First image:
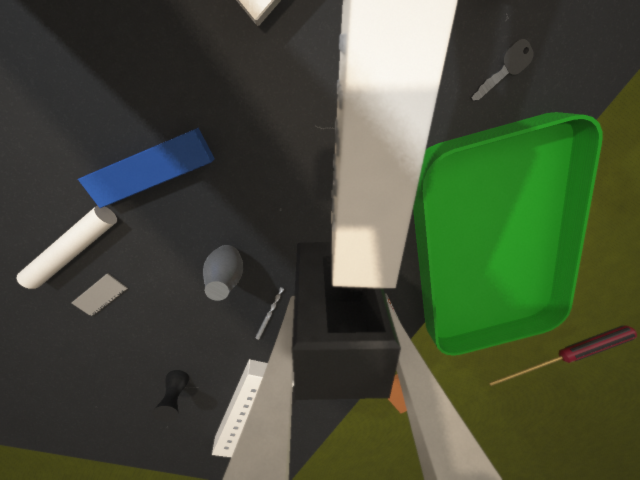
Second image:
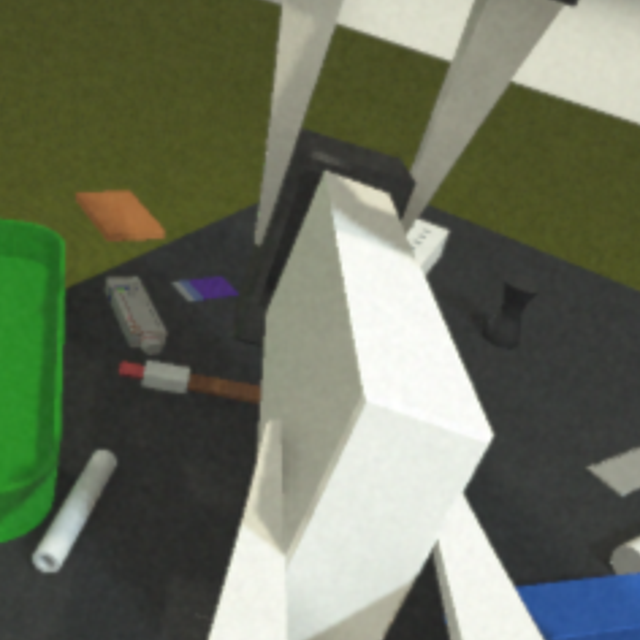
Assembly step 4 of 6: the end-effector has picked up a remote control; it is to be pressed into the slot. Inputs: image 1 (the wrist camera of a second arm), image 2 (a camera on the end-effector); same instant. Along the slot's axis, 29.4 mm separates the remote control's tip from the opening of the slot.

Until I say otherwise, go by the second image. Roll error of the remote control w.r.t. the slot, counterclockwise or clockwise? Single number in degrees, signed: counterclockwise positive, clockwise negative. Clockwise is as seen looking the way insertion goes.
-3

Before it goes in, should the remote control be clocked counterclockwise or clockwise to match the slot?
counterclockwise

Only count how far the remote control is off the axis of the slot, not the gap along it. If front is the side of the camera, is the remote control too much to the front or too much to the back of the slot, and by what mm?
Too much to the front, 8.1 mm.

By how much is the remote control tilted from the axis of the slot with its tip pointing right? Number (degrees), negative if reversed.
1

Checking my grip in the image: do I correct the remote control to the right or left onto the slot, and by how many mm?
Left, 3.6 mm

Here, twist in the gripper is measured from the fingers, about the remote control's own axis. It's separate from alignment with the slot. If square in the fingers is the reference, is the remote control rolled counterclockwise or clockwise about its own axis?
Clockwise

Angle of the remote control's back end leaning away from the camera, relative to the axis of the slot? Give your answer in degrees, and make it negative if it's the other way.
-1
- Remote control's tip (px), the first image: (357, 246)
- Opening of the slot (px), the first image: (349, 288)
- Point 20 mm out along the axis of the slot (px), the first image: (352, 253)
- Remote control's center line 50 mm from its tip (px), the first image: (373, 104)
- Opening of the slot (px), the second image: (312, 249)
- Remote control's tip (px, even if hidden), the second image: (325, 254)
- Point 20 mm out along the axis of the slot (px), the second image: (316, 270)
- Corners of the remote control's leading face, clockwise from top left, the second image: (326, 173), (384, 195), (324, 330), (270, 310)
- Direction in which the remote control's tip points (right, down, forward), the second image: [0.03, -0.34, 0.94]
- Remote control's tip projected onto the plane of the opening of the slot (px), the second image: (319, 224)
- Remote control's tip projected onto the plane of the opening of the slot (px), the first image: (353, 302)

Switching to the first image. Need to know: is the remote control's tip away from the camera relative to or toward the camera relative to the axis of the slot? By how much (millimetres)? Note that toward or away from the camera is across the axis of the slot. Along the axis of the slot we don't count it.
Toward, 8.6 mm

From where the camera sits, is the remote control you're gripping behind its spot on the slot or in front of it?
In front
